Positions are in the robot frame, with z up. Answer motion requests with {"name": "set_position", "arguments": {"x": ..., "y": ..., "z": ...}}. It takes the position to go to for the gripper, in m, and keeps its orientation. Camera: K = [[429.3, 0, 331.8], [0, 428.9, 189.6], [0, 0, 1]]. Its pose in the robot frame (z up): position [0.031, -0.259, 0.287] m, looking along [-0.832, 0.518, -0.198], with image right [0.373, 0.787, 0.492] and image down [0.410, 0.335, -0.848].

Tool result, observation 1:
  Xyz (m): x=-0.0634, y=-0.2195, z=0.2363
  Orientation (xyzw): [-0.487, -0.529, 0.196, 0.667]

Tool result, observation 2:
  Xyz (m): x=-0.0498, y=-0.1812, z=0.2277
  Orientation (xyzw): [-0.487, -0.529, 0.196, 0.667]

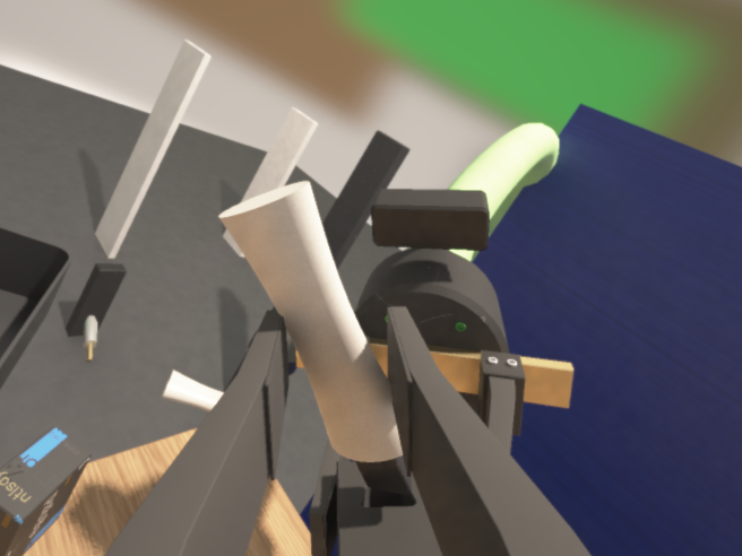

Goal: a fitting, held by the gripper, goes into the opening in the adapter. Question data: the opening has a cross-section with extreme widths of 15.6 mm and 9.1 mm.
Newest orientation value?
[-0.487, -0.529, 0.196, 0.667]
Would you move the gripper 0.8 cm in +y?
{"name": "set_position", "arguments": {"x": -0.0498, "y": -0.1732, "z": 0.2277}}
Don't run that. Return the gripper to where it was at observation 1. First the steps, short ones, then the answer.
Now at x=-0.0498, y=-0.1812, z=0.2277
Move by x=-0.0136, y=-0.0383, z=0.0086
x: -0.0498 - 0.0136 = -0.0634
y: -0.1812 - 0.0383 = -0.2195
z: 0.2277 + 0.0086 = 0.2363
Answer: {"name": "set_position", "arguments": {"x": -0.0634, "y": -0.2195, "z": 0.2363}}
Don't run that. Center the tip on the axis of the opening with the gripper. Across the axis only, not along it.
{"name": "set_position", "arguments": {"x": -0.0529, "y": -0.1813, "z": 0.2268}}
